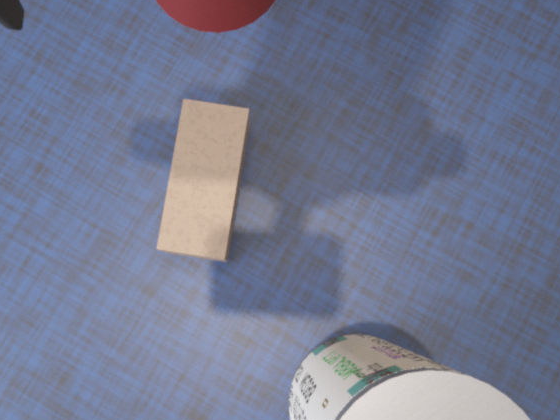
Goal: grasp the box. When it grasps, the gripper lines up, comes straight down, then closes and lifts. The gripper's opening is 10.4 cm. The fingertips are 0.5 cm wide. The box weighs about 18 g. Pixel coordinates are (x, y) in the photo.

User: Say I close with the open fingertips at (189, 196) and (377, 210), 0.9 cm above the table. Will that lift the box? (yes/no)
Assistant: no
